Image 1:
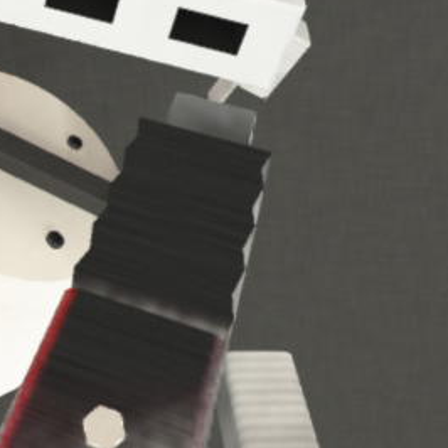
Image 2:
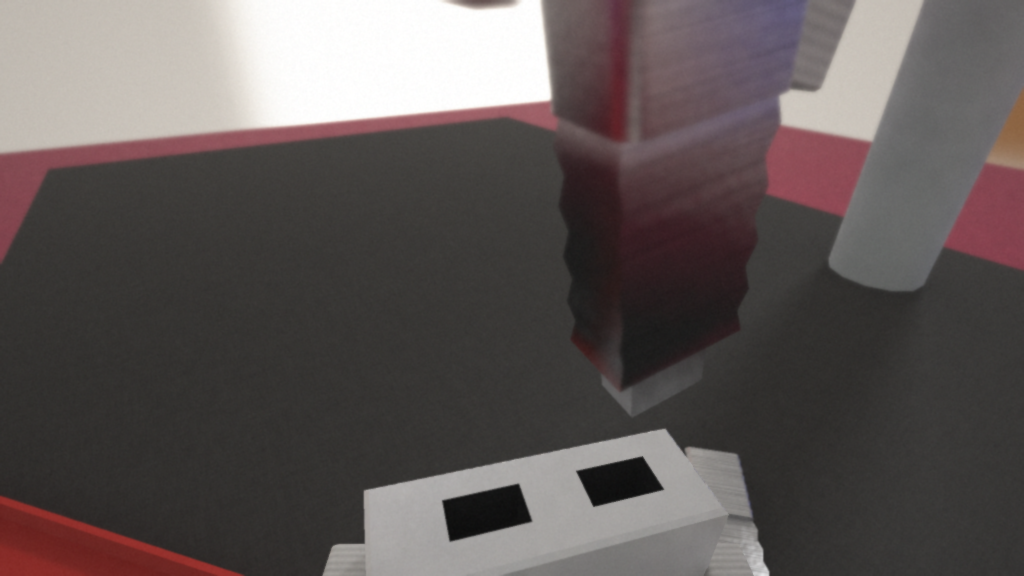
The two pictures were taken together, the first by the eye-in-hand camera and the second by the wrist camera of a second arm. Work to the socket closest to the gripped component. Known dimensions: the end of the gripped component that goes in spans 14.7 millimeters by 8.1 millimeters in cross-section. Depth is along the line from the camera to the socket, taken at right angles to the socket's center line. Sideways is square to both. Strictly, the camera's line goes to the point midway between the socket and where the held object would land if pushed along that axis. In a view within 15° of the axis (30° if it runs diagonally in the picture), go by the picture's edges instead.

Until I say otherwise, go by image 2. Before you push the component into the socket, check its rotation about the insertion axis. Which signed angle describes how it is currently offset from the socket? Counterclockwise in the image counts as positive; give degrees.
+10°

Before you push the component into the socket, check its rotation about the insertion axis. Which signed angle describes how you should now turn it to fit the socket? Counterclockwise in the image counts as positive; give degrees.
-10°

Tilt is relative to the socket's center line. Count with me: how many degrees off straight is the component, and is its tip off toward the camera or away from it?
10 degrees, away from the camera.

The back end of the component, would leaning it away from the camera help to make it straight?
Yes

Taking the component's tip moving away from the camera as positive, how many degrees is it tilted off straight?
10°

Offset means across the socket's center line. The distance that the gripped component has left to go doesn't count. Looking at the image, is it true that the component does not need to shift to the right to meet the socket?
Yes

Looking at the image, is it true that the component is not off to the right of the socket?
No

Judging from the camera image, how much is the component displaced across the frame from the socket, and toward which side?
1.9 mm toward the right

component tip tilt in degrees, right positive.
6

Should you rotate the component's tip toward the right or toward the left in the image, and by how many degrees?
Toward the left, 6°

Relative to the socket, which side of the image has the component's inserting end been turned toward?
Right
